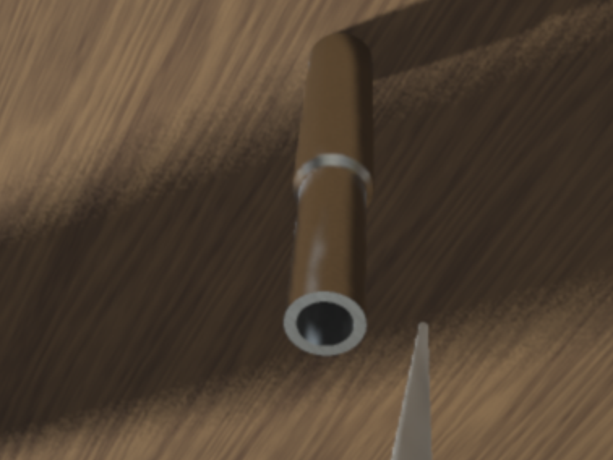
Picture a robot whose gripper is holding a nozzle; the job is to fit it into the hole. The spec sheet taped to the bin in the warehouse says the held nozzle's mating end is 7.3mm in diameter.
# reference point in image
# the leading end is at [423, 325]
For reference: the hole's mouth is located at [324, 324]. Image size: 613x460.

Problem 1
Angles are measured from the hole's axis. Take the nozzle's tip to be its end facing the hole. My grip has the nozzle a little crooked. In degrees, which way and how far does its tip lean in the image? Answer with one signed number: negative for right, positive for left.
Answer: -6.7°

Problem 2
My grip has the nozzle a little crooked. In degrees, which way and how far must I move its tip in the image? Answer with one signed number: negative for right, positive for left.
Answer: 6.7°

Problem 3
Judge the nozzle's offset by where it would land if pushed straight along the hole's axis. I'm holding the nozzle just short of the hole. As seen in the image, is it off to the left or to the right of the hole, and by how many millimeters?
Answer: To the right, 17 mm

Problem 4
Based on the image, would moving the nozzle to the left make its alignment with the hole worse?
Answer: No

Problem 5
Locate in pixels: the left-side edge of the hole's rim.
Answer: [296, 324]

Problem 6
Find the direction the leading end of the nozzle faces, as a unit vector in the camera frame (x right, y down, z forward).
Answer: [0.15, -0.43, 0.89]

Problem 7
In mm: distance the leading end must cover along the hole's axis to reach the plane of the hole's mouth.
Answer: 0 mm

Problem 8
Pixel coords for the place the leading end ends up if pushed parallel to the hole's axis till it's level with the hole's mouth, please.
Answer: [423, 324]
